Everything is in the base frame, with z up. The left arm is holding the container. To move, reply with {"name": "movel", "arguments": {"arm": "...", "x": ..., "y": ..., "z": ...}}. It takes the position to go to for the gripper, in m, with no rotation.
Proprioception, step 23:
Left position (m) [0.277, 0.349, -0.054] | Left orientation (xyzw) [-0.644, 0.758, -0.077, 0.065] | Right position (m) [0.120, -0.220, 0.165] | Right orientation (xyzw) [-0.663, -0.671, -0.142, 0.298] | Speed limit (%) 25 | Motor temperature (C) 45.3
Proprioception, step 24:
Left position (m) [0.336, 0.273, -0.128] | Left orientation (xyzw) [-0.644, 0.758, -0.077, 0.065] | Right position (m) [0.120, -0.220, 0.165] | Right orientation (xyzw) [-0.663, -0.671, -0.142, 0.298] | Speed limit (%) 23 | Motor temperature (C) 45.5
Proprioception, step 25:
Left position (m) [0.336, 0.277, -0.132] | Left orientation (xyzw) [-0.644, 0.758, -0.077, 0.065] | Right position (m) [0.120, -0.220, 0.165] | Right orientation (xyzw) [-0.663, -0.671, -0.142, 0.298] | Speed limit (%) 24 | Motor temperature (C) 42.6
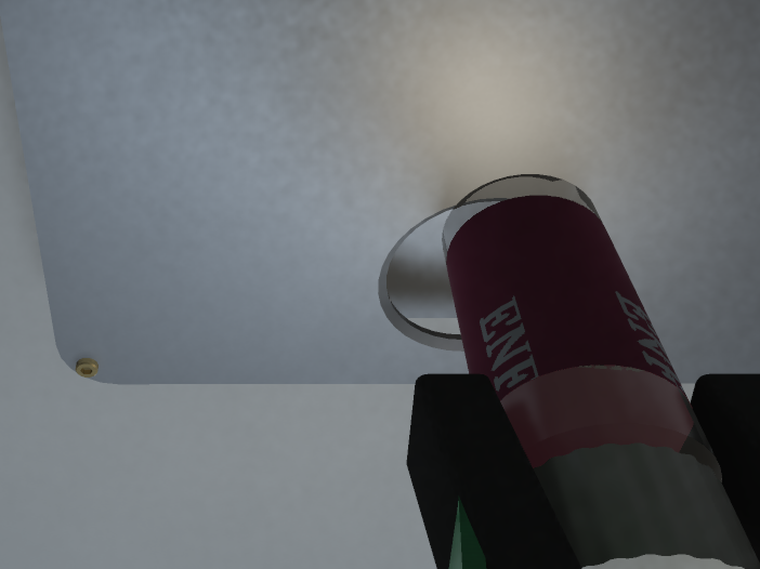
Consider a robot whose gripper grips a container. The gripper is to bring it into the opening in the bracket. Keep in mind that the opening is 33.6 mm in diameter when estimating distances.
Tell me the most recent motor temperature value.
42.6 C

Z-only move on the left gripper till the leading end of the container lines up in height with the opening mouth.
{"name": "movel", "arguments": {"arm": "left", "x": 0.336, "y": 0.277, "z": -0.137}}
